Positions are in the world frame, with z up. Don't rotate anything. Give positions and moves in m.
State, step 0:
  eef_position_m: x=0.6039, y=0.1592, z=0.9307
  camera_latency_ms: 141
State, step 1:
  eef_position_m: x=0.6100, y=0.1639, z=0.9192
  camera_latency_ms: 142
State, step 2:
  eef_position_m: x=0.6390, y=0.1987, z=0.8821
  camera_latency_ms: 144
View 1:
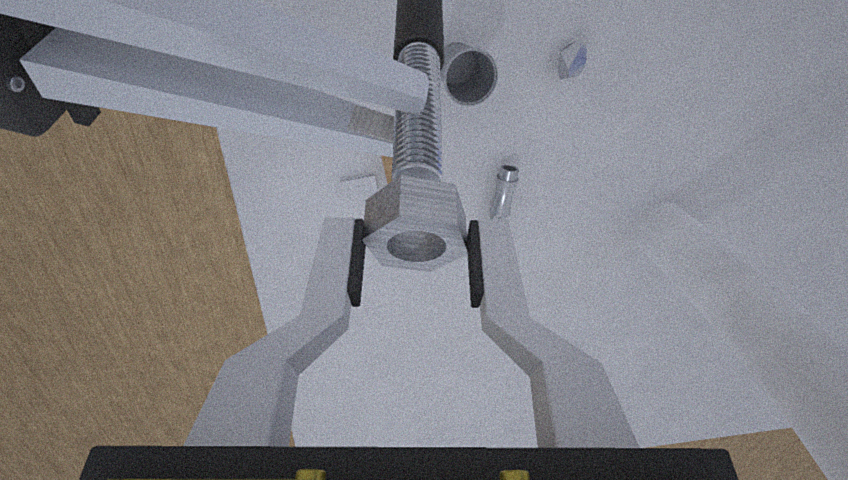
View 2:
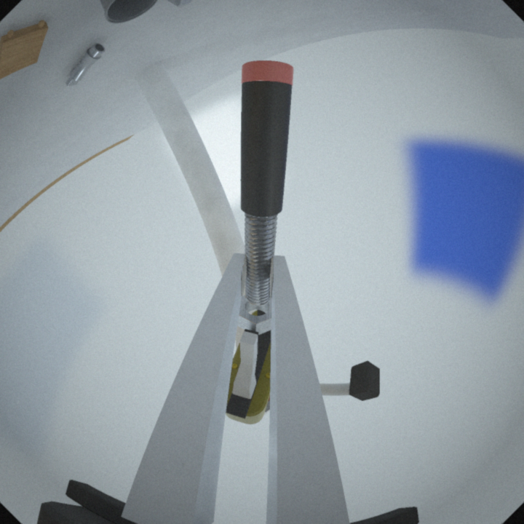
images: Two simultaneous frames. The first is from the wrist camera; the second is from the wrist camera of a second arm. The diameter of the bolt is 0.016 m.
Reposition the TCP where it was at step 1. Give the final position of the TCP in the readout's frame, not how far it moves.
x=0.6100, y=0.1639, z=0.9192

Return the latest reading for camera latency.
144 ms

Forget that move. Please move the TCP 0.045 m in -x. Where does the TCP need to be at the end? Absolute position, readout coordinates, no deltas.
x=0.5940, y=0.1987, z=0.8821
